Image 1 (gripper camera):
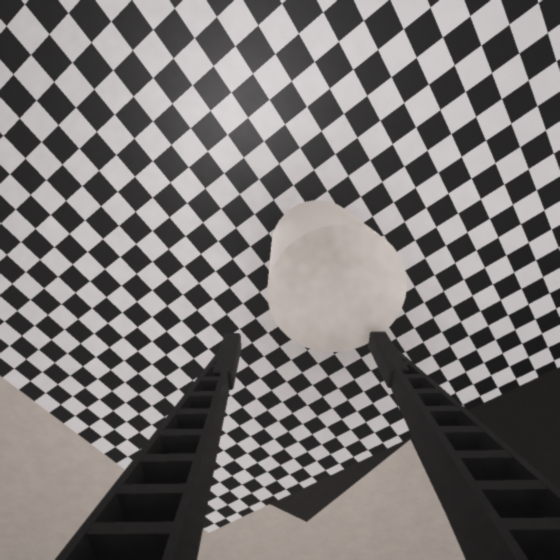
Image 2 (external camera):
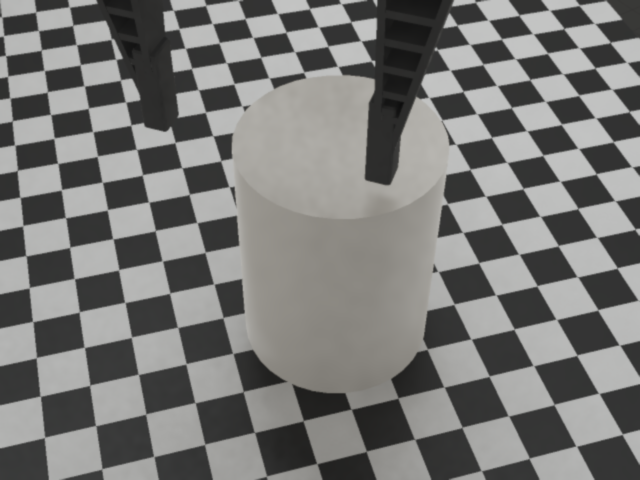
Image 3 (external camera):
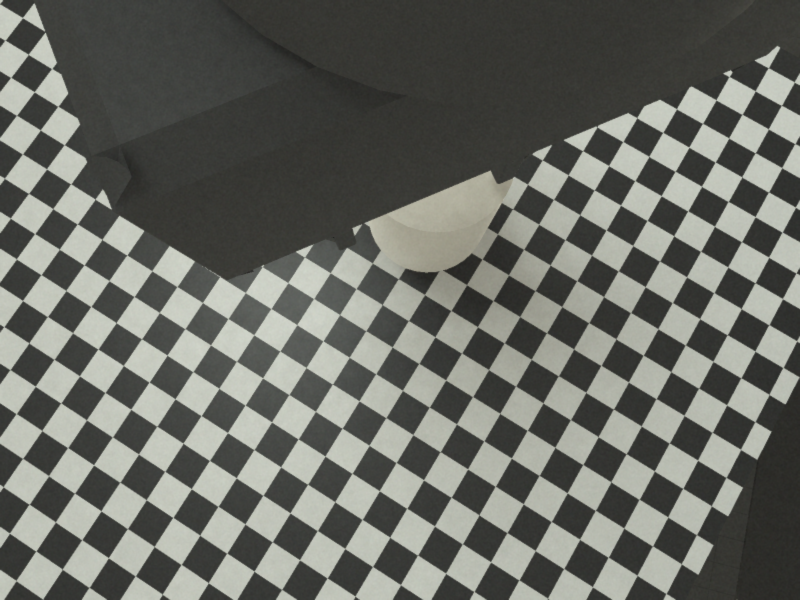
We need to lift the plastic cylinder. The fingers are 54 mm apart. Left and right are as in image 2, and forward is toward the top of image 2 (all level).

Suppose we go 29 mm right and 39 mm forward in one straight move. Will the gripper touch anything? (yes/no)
no
